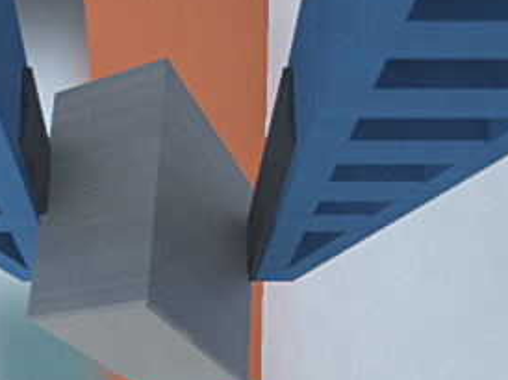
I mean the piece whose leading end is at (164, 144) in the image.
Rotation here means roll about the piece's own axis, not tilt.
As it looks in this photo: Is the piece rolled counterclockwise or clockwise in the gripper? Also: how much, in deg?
27° counterclockwise
